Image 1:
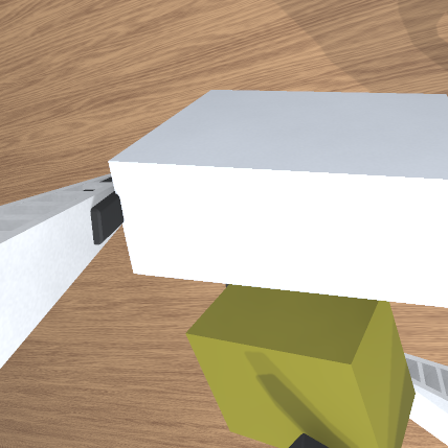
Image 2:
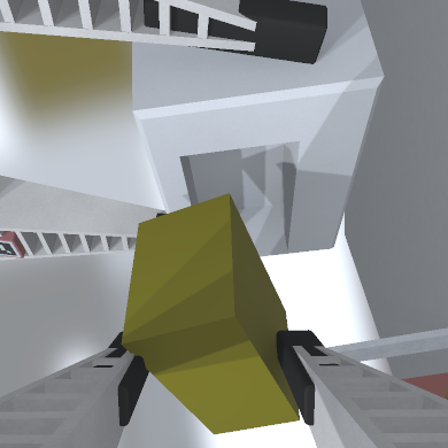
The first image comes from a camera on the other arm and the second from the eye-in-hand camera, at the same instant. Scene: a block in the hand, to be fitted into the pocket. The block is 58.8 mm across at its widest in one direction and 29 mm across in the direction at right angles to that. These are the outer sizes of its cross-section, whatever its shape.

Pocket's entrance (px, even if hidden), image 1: (286, 231)
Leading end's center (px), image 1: (282, 310)
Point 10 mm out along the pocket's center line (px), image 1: (287, 257)
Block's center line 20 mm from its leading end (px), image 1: (301, 360)
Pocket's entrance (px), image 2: (242, 212)
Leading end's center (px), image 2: (220, 271)
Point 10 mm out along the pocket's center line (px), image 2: (245, 236)
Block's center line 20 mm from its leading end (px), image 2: (221, 319)
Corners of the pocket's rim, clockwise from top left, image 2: (179, 156), (299, 140), (287, 251), (204, 260)
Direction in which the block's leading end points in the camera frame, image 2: [0.00, -0.78, 0.63]
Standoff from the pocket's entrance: 2.25 cm
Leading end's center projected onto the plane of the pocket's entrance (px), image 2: (215, 215)
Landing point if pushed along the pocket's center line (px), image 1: (278, 251)
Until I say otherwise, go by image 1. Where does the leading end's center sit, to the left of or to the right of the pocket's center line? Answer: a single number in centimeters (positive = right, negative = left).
-0.27
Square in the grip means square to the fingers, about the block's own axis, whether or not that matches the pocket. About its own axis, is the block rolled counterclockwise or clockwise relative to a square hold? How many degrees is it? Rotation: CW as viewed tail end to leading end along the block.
22° counterclockwise
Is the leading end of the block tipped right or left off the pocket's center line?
Left
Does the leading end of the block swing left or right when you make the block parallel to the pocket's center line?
Right
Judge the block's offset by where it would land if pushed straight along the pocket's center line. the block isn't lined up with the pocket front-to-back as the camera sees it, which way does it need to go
back, away from the camera
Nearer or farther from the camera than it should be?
nearer
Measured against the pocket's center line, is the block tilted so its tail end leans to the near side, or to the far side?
Near side
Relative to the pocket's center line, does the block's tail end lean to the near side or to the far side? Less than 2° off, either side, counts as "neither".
Near side
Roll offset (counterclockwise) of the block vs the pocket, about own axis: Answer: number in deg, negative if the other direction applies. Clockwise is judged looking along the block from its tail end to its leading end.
+16
